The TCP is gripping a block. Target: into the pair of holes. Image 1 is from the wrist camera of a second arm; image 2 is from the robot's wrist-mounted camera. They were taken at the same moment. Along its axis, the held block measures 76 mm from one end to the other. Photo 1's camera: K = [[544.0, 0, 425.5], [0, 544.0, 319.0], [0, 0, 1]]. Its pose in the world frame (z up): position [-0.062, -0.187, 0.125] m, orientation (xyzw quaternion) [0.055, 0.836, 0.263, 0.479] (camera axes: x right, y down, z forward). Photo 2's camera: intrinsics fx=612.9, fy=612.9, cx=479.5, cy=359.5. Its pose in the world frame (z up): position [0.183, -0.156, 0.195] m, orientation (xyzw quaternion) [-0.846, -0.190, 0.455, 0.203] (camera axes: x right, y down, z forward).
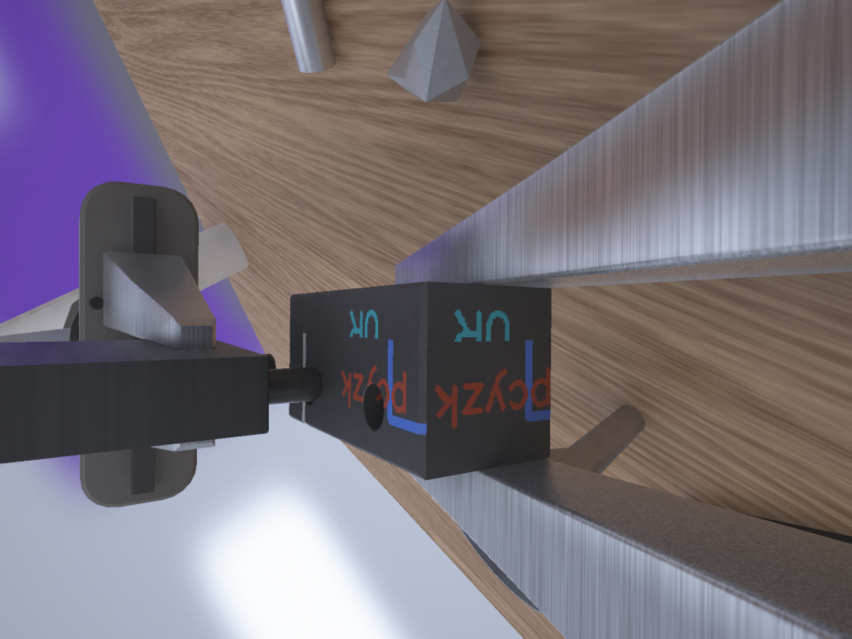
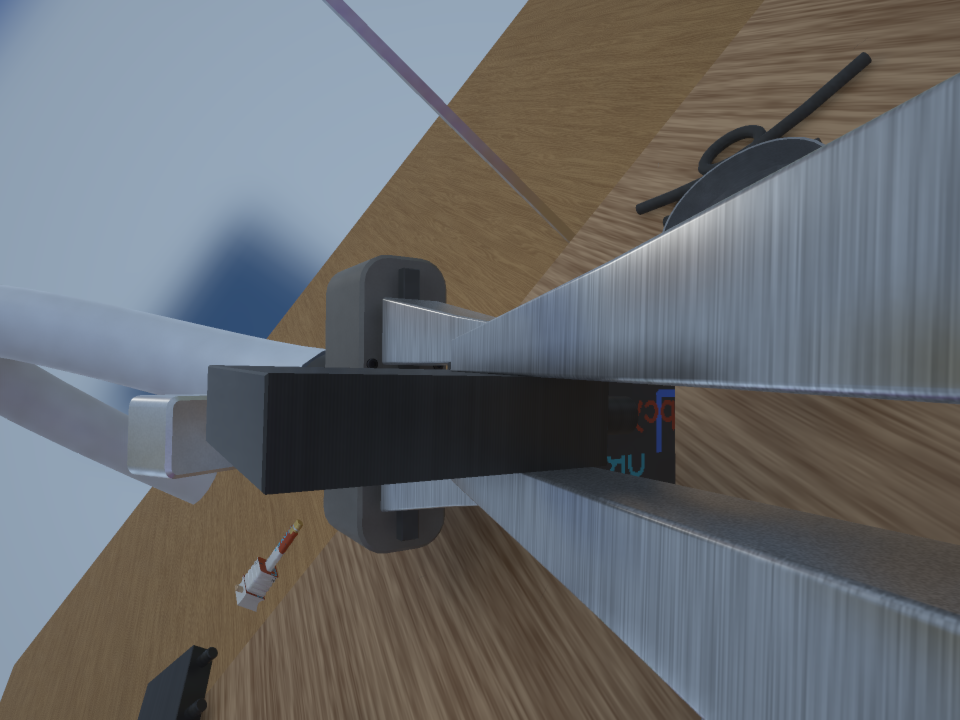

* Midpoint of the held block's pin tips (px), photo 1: [292, 374]
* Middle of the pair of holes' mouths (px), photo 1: [336, 395]
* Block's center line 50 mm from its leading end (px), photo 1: [65, 387]
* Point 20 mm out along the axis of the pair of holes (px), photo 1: [244, 402]
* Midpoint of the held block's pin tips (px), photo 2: [573, 408]
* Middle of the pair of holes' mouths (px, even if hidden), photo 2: [506, 396]
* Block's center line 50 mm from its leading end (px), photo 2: [371, 412]
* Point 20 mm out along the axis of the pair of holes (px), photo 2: [441, 397]
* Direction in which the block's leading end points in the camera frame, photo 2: [0.85, 0.03, 0.52]
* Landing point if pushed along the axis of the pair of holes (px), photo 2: [574, 408]
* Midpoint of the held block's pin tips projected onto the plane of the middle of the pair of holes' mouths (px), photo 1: [293, 374]
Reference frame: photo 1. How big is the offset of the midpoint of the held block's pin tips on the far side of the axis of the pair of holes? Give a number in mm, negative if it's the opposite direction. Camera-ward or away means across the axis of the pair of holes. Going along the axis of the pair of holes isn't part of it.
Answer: 28.0
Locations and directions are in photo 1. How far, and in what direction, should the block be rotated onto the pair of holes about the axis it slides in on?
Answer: 2 degrees counterclockwise
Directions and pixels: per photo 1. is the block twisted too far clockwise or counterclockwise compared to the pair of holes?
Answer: clockwise
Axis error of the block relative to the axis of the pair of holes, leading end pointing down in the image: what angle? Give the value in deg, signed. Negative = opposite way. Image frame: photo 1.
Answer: 0
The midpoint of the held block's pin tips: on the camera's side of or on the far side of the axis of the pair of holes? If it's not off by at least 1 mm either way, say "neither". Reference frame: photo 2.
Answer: Camera's side
